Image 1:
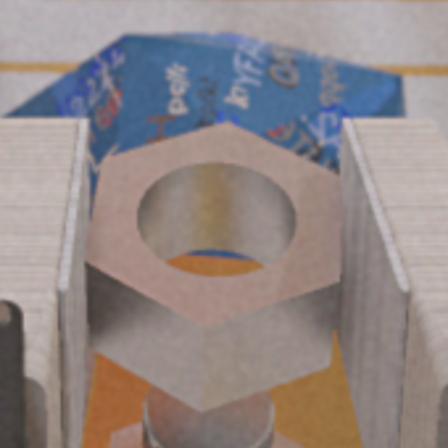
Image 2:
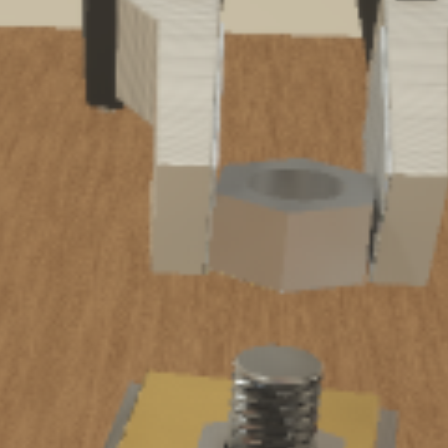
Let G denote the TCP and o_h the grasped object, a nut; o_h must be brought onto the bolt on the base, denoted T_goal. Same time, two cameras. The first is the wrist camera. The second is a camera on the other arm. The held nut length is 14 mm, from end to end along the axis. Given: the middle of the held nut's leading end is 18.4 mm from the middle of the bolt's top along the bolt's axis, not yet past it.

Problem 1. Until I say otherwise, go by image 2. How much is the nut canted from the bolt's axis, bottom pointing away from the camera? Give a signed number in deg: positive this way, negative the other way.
0
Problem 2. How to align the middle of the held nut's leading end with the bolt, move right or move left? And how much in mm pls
0.0 mm
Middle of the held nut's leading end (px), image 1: (213, 304)
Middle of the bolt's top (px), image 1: (208, 407)
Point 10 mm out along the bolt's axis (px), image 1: (211, 353)
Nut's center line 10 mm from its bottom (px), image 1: (215, 241)
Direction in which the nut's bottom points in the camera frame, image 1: [0.00, 0.73, 0.68]
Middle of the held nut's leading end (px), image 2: (288, 262)
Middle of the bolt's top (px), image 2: (278, 361)
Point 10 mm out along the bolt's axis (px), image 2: (284, 308)
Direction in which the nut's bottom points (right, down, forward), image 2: [0.01, 0.88, 0.48]
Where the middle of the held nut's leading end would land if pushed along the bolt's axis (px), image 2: (278, 361)
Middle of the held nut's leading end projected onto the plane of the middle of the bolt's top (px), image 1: (208, 407)
